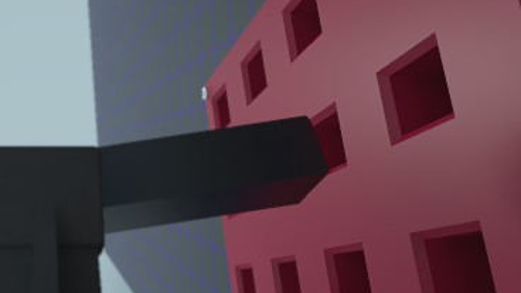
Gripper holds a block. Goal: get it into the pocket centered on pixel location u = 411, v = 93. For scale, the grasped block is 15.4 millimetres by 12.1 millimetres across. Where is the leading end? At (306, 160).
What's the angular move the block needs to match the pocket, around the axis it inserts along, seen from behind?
12.1 degrees clockwise

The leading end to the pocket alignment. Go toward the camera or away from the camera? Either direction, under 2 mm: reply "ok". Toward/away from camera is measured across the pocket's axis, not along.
Away

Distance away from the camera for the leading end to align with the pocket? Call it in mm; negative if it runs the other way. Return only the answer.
4
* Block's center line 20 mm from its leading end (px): (206, 176)
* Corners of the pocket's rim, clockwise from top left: (381, 77), (431, 43), (447, 112), (394, 137)
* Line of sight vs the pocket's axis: 57.1 deg
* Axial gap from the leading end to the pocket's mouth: 24 mm
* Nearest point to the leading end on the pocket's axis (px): (294, 101)
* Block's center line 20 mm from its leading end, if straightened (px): (204, 167)
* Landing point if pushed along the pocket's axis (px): (426, 152)
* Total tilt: 4.7 deg
